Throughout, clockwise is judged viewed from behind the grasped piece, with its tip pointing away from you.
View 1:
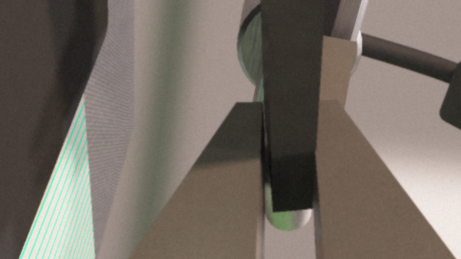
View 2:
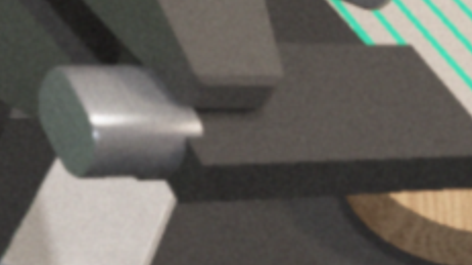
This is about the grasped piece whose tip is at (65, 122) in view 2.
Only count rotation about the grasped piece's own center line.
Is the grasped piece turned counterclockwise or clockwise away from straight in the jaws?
counterclockwise
